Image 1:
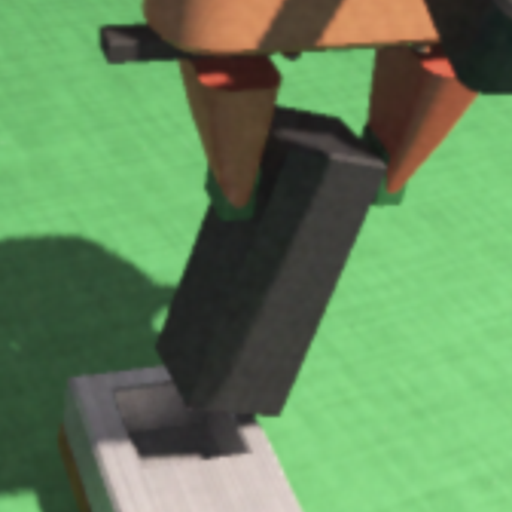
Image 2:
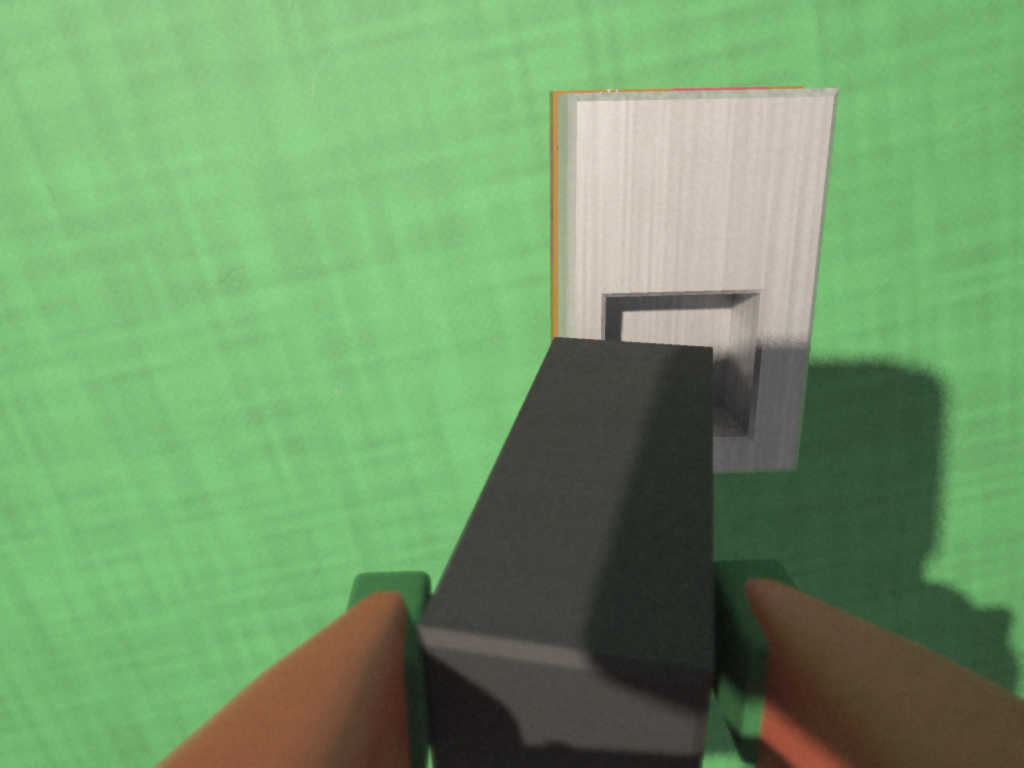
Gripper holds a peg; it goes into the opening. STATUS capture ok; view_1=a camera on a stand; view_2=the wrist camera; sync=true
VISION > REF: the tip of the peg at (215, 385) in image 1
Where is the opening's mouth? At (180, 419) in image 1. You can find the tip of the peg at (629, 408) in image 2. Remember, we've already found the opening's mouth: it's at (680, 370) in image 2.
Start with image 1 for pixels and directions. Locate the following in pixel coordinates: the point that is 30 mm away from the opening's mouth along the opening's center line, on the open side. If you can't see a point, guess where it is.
(191, 340)
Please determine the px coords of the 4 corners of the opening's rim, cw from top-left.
(113, 389), (214, 376), (248, 450), (143, 466)
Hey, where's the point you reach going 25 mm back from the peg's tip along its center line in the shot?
(244, 312)
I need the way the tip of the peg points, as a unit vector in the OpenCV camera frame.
[-0.31, 0.86, 0.41]
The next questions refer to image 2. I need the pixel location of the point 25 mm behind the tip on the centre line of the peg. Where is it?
(615, 475)
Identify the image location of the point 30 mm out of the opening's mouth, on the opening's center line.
(723, 425)
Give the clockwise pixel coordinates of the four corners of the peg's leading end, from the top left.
(561, 340), (705, 349), (694, 474), (561, 460)
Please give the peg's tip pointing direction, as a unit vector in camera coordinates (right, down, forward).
[0.22, -0.43, 0.88]
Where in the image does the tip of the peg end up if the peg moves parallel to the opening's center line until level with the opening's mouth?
(623, 397)
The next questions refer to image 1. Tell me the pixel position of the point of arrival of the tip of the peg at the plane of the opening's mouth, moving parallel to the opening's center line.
(212, 401)
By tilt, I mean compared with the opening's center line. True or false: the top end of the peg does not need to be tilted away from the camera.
True
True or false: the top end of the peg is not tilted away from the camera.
False
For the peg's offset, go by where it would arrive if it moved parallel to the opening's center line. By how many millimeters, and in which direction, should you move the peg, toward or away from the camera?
9.7 mm toward the camera
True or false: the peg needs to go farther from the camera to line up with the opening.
False
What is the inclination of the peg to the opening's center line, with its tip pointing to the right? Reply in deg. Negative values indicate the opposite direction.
-11
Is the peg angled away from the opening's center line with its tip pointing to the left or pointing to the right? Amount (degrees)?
11 deg left
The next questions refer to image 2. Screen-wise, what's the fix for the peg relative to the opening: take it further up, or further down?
Take it further up on the screen.
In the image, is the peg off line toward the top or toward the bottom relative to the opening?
Toward the bottom
